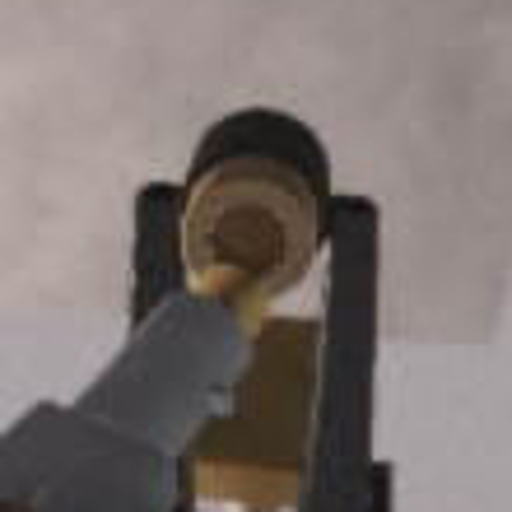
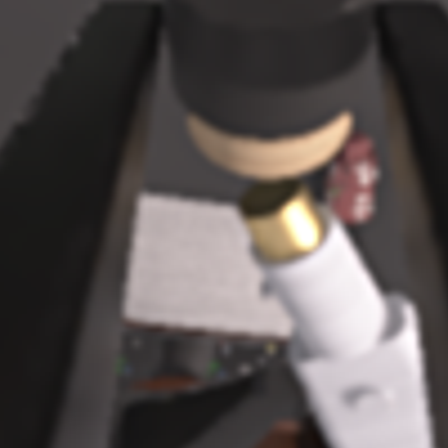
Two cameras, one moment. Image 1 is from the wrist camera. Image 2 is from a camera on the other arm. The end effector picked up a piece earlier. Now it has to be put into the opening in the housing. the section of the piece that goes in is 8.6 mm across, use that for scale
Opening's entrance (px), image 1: (248, 242)
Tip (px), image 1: (236, 294)
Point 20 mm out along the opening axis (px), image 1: (234, 316)
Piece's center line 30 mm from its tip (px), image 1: (77, 486)
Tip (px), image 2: (269, 195)
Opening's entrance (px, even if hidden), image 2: (268, 113)
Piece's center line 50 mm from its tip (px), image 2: (411, 432)
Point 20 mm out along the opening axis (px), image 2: (268, 215)
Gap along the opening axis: 18.2 mm
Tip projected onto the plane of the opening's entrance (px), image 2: (269, 101)
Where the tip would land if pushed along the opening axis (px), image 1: (248, 229)
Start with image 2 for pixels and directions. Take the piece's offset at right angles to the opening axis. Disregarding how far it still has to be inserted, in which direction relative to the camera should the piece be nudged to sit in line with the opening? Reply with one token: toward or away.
toward
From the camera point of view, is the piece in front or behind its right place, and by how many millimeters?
Behind, 1.7 mm
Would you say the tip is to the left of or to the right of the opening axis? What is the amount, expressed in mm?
0.0 mm
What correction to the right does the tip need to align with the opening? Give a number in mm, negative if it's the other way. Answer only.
0.0
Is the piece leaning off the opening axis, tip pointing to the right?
No
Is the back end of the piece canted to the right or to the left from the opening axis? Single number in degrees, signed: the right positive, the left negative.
24
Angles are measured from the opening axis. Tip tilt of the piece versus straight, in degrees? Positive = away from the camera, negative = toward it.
+17°
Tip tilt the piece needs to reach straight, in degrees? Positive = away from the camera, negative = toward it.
-17°
